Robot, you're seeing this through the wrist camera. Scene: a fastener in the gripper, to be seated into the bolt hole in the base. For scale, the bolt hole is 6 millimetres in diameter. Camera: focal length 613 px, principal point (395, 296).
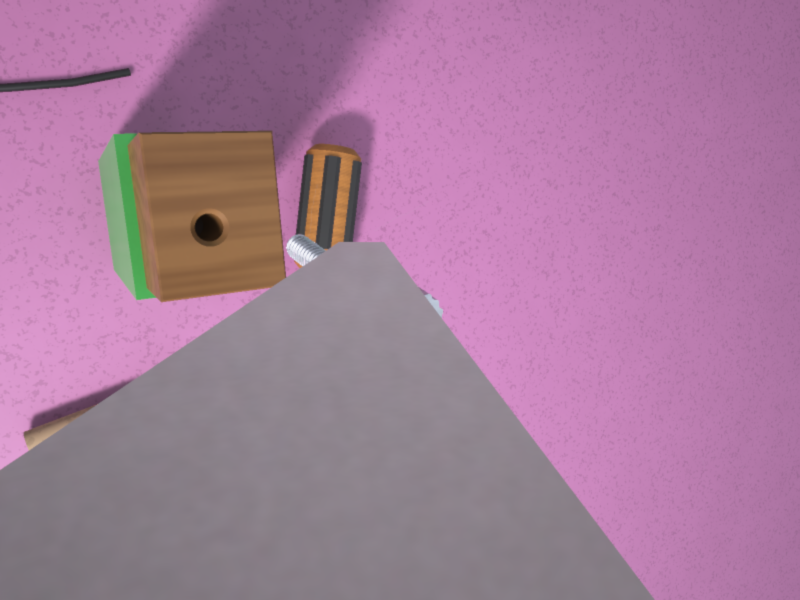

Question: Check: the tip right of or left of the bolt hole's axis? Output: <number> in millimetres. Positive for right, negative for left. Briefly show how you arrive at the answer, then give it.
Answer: Tip at (297, 245), bolt hole at (210, 227)
Gap along the axis ≈ 21.3 mm
Pushed straight in, it lands at (266, 241)
Its miss has a component of 55.9 px right
Scale that way ≈ 4.59 px/mm
Offset = 55.9 / 4.59 = 12.2 mm
=> 12.2

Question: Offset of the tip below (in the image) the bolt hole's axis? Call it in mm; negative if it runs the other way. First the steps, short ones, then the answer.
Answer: Tip at (297, 245), bolt hole at (210, 227)
Gap along the axis ≈ 21.3 mm
Pushed straight in, it lands at (266, 241)
Its miss has a component of 14.5 px down in the image
Scale that way ≈ 4.6 px/mm
Offset = 14.5 / 4.6 = 3.2 mm
=> 3.2

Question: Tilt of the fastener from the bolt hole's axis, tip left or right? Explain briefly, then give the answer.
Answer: Tip at (297, 245)
10 mm back along its center line: (320, 263)
If it were straight, that would be at (315, 248)
The difference has a component of 5.4 px right
At about 5.25 px/mm, that's 5.4 / 5.25 = 1.0 mm
Its rear end leans asin(1.0 / 10) = 6° that way, so its tip points left
=> left

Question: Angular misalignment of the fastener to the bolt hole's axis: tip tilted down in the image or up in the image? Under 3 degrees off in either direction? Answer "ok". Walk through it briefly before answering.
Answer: Tip at (297, 245)
10 mm back along its center line: (320, 263)
If it were straight, that would be at (315, 248)
The difference has a component of 14.9 px down in the image
At about 5.57 px/mm, that's 14.9 / 5.57 = 2.7 mm
Its rear end leans asin(2.7 / 10) = 16° that way, so its tip points up in the image
=> up
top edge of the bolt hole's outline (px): (209, 213)
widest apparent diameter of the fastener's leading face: 25 px
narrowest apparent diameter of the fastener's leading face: 22 px
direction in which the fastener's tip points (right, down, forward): [-0.54, -0.38, 0.76]
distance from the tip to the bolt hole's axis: 12.6 mm
